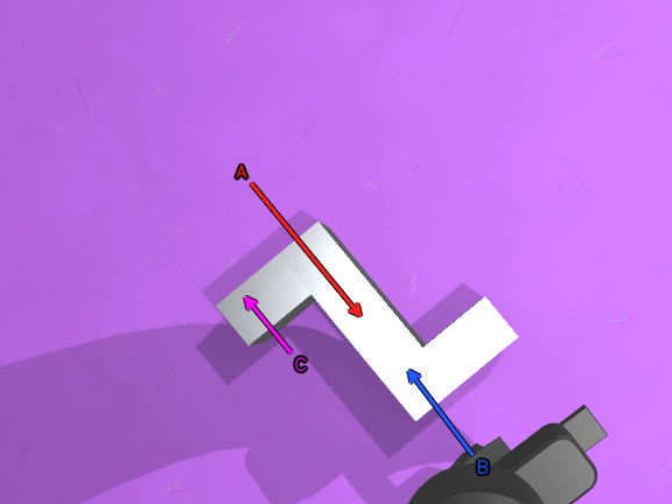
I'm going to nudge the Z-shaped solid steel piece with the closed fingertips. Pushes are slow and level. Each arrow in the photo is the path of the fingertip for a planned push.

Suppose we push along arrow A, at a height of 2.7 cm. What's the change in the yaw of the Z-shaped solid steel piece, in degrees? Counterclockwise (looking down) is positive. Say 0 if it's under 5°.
0
